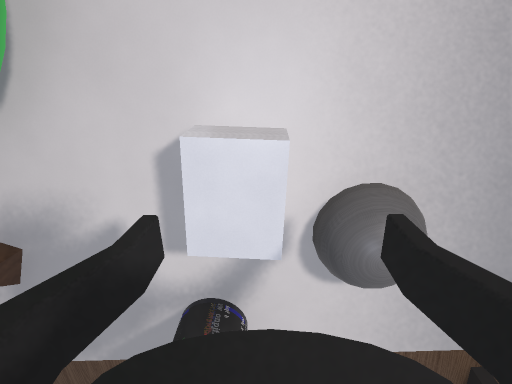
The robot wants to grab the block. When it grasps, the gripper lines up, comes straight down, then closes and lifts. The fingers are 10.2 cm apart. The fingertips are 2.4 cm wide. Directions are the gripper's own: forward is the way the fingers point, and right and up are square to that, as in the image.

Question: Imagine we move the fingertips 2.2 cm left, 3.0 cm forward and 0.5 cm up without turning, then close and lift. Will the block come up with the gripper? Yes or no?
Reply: Yes

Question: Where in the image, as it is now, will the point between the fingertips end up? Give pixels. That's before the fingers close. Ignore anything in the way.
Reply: [230, 202]

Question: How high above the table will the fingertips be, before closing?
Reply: 3.0 cm
